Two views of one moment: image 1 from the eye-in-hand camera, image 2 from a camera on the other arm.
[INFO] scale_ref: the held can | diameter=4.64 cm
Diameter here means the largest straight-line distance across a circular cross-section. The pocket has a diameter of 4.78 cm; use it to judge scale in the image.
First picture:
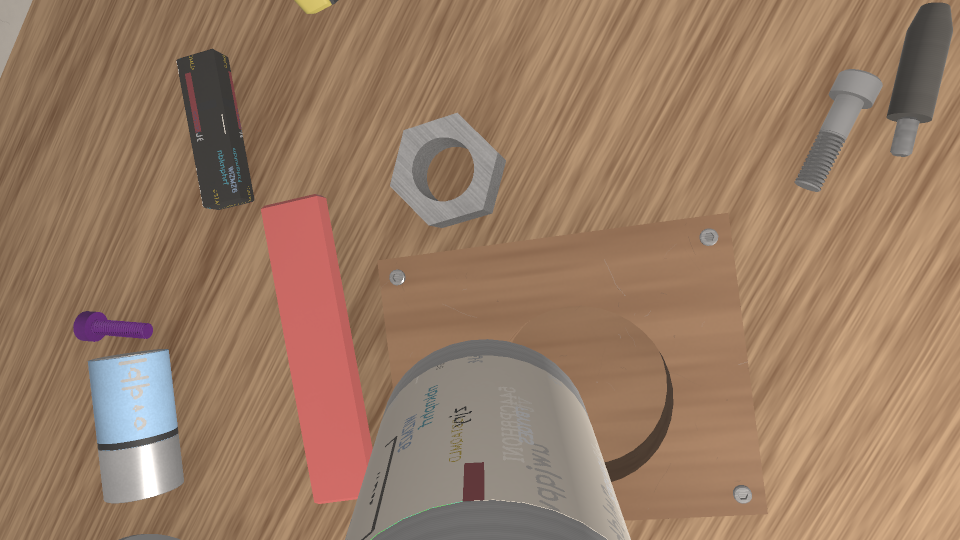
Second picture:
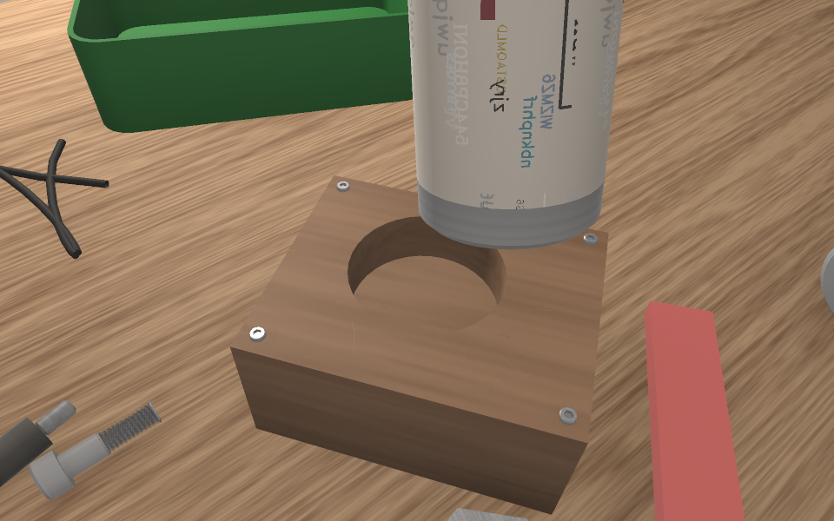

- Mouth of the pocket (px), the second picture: [427, 269]
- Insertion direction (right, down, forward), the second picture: [-0.03, 0.68, 0.73]
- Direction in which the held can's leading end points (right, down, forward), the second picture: [0.05, 0.87, 0.49]
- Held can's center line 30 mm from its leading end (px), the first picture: [486, 514]
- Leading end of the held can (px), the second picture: [507, 211]
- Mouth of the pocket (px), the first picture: [579, 395]
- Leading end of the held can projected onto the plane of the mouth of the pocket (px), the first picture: [505, 404]
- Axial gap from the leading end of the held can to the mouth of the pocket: 28 mm
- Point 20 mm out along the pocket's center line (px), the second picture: [430, 220]
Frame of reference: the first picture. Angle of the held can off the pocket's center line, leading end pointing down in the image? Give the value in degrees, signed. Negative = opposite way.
-14
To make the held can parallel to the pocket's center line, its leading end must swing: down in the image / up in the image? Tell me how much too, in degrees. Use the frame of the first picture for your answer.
Down, 14°
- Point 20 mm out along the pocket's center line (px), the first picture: [575, 413]
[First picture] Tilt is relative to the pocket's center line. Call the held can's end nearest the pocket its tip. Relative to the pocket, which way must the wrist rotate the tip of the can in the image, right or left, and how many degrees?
Right, 11 degrees
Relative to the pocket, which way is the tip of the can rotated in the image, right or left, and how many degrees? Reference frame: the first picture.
Left, 11 degrees
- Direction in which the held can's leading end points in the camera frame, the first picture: [0.00, -0.26, 0.97]
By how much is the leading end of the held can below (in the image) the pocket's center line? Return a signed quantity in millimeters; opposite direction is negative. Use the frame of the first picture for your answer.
3
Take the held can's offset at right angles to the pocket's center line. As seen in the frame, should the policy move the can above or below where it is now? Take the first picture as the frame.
Above
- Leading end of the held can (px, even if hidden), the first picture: [485, 431]
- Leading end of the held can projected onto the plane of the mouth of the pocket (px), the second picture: [493, 283]
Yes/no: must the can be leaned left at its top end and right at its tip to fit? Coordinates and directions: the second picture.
no
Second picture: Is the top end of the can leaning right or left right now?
Left
